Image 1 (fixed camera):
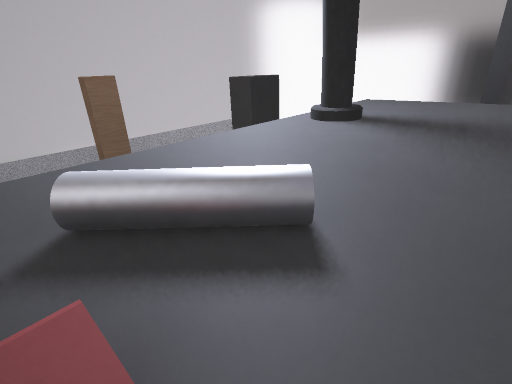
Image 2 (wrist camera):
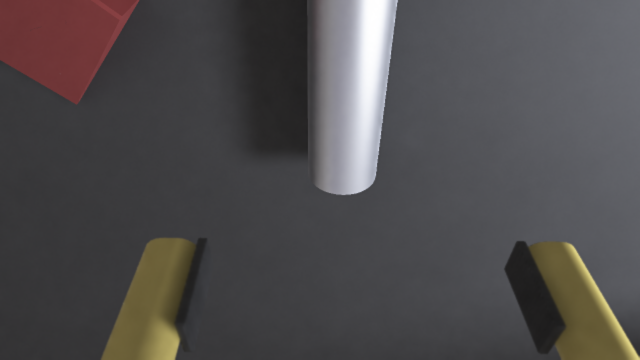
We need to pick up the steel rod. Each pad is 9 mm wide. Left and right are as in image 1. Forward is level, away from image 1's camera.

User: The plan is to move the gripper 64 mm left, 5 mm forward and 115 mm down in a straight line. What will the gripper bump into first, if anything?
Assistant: Nothing
